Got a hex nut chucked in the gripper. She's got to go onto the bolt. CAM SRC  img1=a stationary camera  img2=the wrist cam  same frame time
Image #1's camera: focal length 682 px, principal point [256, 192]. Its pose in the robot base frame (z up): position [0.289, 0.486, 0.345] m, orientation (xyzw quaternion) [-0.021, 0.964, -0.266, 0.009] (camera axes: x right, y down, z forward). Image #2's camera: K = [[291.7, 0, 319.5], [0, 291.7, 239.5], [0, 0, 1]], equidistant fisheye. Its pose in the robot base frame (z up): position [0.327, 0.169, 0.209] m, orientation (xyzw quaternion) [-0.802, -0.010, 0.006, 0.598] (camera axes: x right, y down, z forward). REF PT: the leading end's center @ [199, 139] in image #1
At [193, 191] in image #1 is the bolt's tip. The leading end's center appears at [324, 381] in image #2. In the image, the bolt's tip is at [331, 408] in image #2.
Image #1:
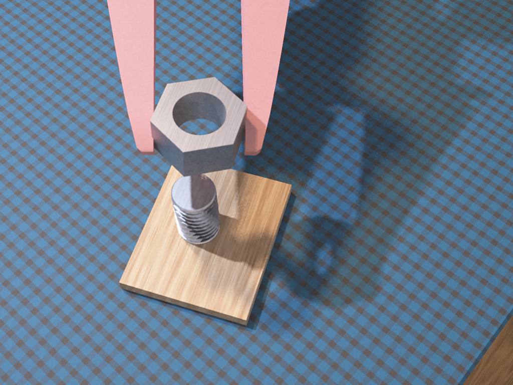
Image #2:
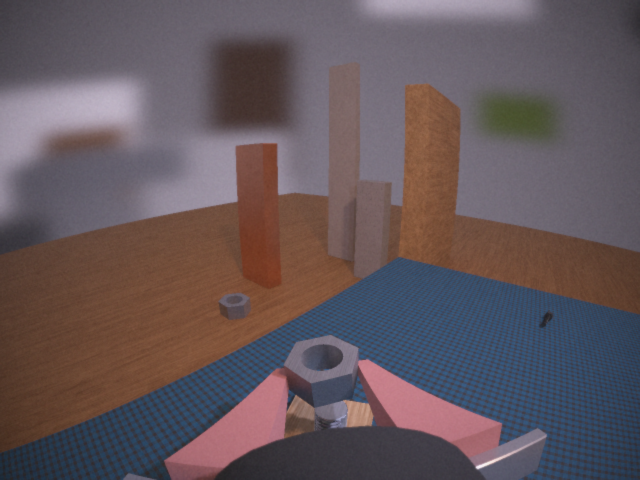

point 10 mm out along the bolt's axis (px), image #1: [191, 181]
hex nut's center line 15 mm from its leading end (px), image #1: [199, 120]
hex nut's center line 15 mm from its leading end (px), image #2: [322, 363]
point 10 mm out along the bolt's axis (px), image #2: [331, 398]
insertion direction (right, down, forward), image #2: [0.00, 0.96, 0.29]
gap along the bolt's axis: 34.7 mm
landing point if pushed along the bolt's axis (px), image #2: [323, 416]
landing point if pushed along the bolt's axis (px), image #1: [204, 178]

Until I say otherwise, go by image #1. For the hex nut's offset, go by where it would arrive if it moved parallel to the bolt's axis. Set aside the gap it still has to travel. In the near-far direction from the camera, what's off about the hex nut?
It's too far from the camera.

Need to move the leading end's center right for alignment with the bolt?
no

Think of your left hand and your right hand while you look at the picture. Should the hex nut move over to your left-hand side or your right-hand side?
It should move over to the left-hand side.

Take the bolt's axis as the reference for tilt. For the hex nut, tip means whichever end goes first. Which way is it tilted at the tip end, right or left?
left
